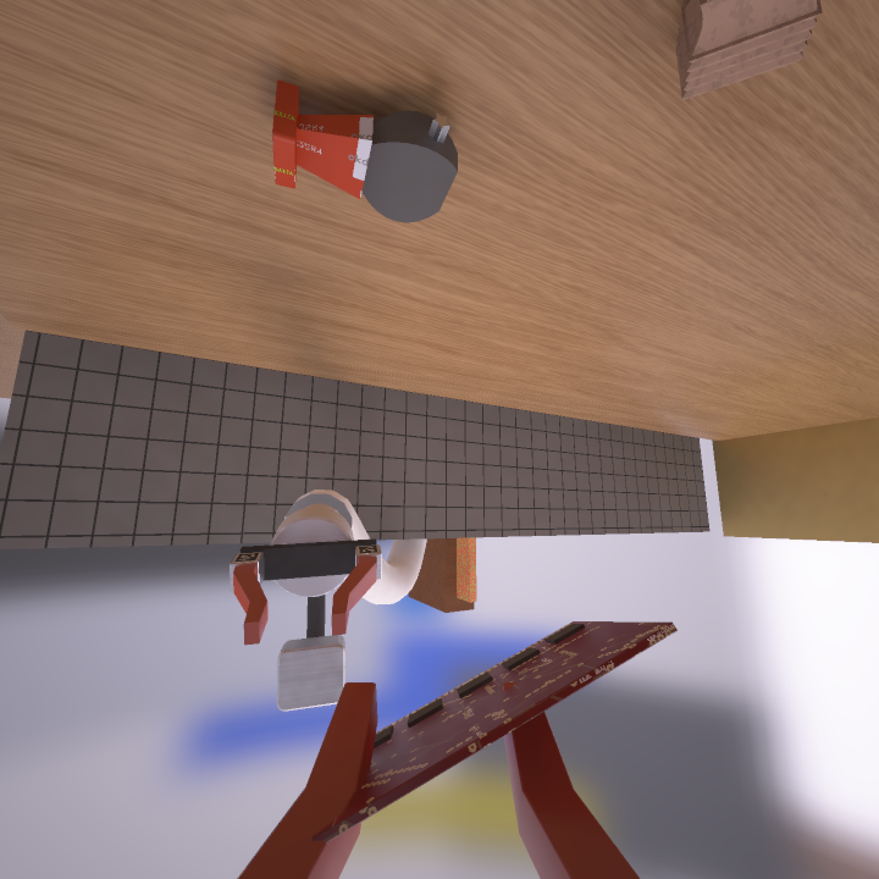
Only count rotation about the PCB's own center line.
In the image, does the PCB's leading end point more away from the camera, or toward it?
away
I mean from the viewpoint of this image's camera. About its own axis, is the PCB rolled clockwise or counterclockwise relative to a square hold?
counterclockwise
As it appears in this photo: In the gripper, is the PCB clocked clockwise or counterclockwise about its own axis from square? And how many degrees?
25° counterclockwise
